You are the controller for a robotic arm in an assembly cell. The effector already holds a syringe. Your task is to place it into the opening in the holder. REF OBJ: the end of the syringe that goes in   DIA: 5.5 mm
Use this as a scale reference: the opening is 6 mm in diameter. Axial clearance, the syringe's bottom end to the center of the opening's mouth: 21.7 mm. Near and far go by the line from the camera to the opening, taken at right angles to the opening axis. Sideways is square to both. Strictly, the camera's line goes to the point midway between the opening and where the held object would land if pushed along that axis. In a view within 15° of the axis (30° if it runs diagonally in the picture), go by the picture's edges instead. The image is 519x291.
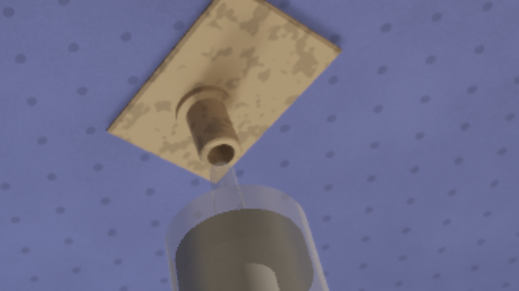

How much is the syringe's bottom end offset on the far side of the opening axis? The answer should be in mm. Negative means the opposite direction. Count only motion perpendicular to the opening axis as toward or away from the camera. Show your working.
Tip at [221, 171], opening at [221, 155]
Gap along the axis ≈ 21.7 mm
Pushed straight in, it lands at [195, 100]
Its miss has a component of 60.4 px to the near side
Scale that way ≈ 3.72 px/mm
Offset = 60.4 / 3.72 = 16.2 mm
Final answer: -16.2
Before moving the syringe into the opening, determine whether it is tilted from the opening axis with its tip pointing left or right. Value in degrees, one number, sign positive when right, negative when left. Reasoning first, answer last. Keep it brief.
Tip at [221, 171]
20 mm back along its center line: [239, 253]
If it were straight, that would be at [251, 250]
The difference has a component of 11.6 px left
At about 6.23 px/mm, that's 11.6 / 6.23 = 1.9 mm
Its back end leans asin(1.9 / 20) = 5° that way, so its tip points right
Final answer: 5
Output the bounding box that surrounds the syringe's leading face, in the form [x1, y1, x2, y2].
[209, 162, 233, 180]
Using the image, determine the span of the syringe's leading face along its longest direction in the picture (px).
25
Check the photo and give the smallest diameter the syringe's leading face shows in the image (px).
18
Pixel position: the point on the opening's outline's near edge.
[217, 145]
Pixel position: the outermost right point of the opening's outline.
[234, 150]
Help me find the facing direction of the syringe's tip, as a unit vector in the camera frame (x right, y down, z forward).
[-0.04, -0.69, 0.72]
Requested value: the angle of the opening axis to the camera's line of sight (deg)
43
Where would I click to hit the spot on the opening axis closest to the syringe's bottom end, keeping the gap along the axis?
[248, 226]
